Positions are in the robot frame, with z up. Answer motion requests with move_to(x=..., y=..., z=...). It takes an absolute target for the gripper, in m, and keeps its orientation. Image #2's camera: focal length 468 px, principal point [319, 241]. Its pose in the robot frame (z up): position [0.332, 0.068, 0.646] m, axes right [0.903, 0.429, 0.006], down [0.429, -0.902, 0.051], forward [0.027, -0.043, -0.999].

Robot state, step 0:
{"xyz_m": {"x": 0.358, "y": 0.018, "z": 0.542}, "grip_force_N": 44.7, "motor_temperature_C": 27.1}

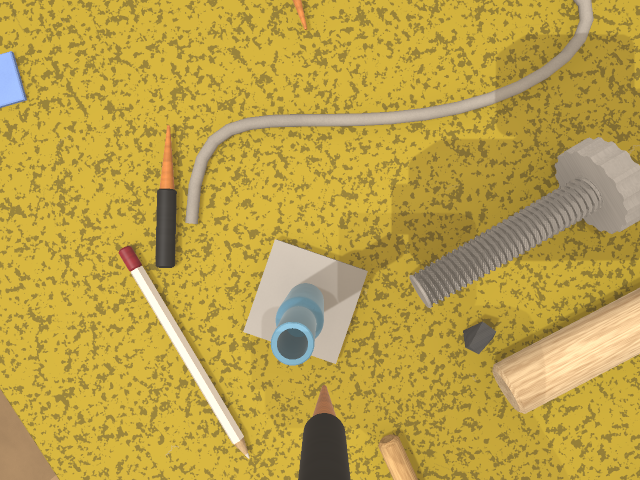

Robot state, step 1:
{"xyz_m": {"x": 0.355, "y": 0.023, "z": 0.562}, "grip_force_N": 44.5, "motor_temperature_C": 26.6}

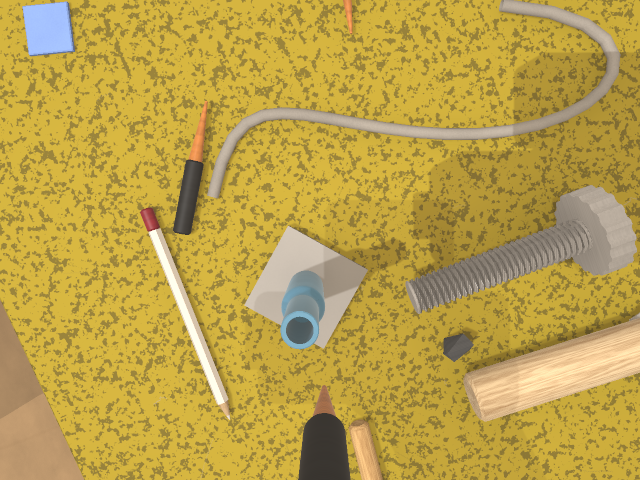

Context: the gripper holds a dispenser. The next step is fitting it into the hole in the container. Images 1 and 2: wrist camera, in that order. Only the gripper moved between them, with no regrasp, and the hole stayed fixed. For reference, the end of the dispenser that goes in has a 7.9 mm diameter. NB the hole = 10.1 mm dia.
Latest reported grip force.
44.5 N
